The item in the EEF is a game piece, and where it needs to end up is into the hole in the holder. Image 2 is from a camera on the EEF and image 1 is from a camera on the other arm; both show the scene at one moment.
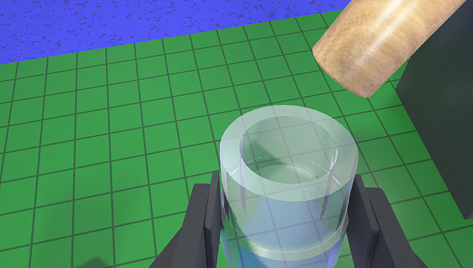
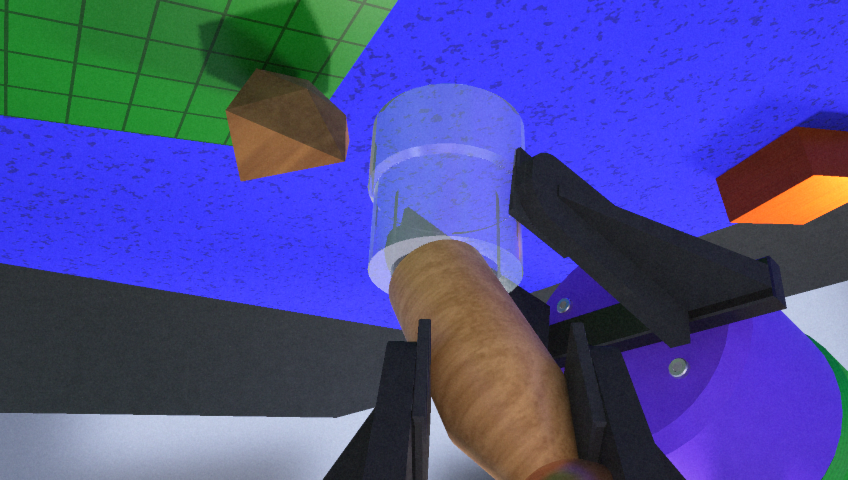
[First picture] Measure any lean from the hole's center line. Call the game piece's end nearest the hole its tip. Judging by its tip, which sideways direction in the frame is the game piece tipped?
Left
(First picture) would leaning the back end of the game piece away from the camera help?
no
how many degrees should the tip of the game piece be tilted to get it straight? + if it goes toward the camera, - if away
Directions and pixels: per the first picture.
-13°
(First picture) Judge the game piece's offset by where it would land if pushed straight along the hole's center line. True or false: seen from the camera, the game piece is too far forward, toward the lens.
False
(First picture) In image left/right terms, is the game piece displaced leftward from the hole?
No
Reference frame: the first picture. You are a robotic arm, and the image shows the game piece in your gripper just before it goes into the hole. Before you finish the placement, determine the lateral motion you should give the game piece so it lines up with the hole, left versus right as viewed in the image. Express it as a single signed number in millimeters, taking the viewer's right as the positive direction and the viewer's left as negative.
-9.7 mm
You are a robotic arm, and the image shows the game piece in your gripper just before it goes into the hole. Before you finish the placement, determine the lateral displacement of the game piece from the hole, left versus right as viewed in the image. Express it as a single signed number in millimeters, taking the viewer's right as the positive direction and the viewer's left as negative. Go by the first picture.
+9.7 mm
